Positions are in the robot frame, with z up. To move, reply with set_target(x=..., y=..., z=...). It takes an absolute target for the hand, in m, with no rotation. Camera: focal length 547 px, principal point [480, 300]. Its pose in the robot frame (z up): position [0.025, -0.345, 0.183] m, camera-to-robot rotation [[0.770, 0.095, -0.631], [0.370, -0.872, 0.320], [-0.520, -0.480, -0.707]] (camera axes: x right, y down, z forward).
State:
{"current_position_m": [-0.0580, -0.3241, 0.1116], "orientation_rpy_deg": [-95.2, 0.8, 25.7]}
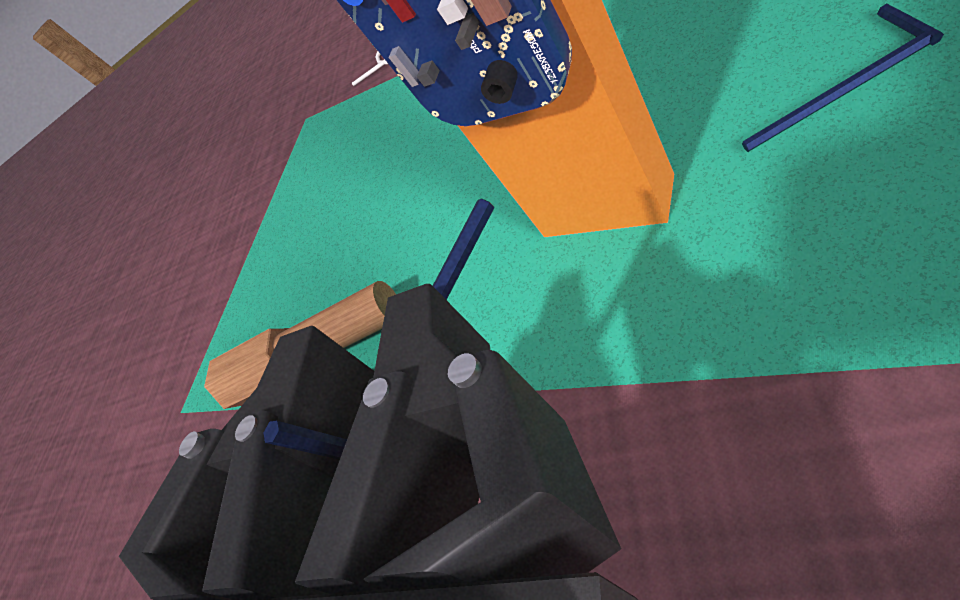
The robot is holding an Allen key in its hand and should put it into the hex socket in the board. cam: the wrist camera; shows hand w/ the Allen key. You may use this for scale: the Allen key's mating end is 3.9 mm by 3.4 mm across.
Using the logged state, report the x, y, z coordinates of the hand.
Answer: [-0.0580, -0.3241, 0.1116]
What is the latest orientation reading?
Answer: [-95.2, 0.8, 25.7]
